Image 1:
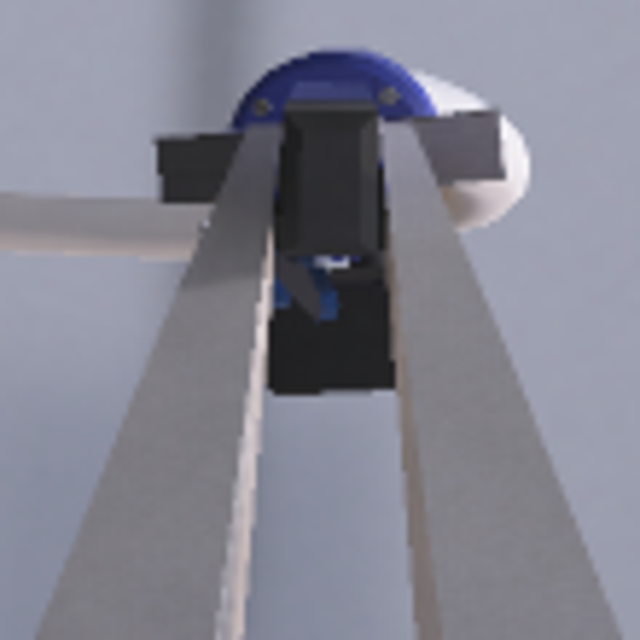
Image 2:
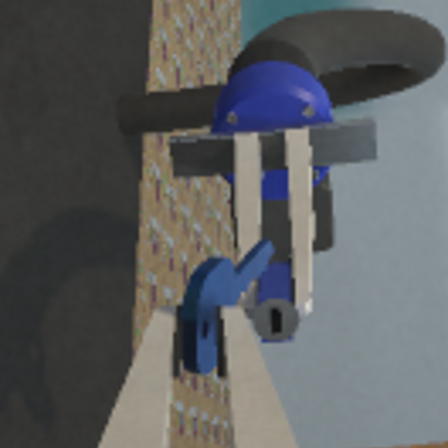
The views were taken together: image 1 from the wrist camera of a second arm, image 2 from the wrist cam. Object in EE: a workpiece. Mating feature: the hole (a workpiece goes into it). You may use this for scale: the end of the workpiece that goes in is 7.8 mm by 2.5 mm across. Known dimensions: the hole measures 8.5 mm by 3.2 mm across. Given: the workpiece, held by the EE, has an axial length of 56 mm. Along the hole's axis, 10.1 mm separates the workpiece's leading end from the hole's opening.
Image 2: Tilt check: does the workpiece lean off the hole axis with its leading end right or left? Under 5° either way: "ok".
right
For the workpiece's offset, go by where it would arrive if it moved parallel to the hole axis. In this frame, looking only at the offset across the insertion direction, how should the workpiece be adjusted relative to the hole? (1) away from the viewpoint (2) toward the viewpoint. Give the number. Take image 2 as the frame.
1
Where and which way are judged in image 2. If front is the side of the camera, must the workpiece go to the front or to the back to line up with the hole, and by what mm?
To the back, 24.5 mm.
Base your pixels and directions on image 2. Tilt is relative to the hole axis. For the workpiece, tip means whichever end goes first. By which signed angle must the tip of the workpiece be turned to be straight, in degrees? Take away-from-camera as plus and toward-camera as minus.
+5°
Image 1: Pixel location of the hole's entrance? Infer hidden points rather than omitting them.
[330, 136]
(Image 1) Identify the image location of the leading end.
[329, 300]
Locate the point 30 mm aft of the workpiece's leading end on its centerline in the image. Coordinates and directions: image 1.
[280, 254]
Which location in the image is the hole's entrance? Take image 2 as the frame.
[275, 320]
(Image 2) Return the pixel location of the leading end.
[267, 249]
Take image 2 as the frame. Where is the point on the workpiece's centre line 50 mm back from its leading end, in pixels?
[199, 326]
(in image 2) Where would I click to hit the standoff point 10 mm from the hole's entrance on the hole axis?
[275, 333]
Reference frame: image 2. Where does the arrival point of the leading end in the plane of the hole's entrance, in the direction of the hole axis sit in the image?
[268, 239]
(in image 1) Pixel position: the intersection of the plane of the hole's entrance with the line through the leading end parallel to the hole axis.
[329, 316]
